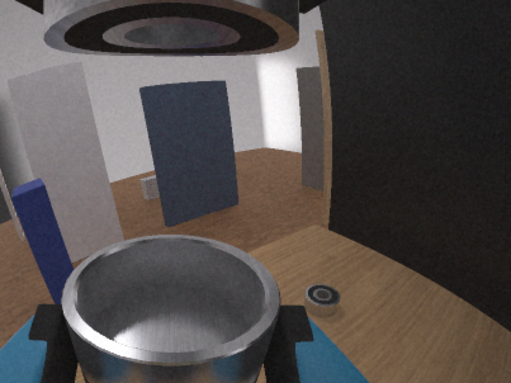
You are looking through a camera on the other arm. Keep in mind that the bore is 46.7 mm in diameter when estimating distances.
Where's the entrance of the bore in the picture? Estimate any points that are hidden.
(171, 279)

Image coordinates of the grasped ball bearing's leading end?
(171, 36)

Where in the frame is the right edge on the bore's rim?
(262, 280)

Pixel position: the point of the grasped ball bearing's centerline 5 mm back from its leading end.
(171, 13)

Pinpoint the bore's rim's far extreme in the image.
(171, 238)

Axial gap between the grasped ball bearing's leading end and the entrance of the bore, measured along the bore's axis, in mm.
54.9 mm

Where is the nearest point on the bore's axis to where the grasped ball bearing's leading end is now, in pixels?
(171, 36)

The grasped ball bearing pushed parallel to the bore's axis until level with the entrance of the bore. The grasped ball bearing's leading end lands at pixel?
(171, 279)
